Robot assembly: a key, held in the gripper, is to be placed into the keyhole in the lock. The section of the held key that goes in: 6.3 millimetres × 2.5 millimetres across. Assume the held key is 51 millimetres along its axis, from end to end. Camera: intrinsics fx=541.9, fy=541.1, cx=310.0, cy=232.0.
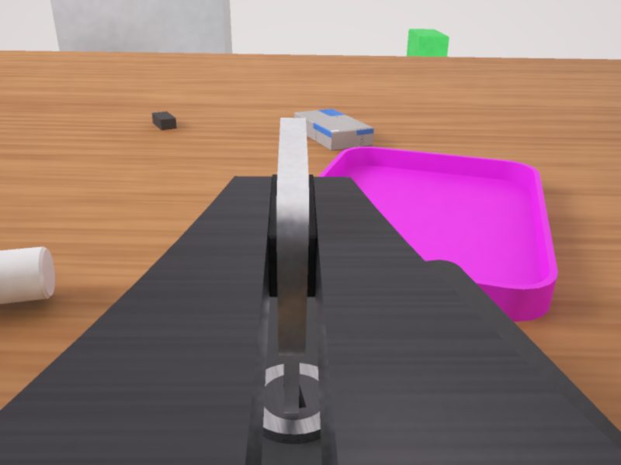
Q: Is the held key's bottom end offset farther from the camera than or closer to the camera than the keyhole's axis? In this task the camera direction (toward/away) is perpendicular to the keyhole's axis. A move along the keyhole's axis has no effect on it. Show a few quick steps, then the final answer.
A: Tip at [291, 408], keyhole at [294, 395]
Gap along the axis ≈ 1.4 mm
Pushed straight in, it lands at [291, 414]
Its miss has a component of 18.7 px closer to the camera
Scale that way ≈ 3.91 px/mm
Offset = 18.7 / 3.91 = 4.8 mm
So: closer
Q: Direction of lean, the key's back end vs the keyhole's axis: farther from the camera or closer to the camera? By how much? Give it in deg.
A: closer, 8°
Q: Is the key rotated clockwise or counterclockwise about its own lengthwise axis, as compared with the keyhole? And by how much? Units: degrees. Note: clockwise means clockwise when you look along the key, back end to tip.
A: clockwise, 11°
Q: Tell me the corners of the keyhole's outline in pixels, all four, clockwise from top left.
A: [283, 384], [298, 382], [306, 407], [289, 410]
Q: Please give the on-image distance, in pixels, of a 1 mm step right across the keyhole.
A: 5.3
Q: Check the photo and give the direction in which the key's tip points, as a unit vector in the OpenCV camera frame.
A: [-0.02, 0.83, 0.56]
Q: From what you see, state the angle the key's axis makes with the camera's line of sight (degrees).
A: 38°
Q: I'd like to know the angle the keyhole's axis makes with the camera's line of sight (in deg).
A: 48°
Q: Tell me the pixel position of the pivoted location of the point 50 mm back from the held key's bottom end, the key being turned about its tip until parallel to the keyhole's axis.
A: [289, 133]
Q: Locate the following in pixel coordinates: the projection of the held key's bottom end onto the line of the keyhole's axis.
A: [294, 389]
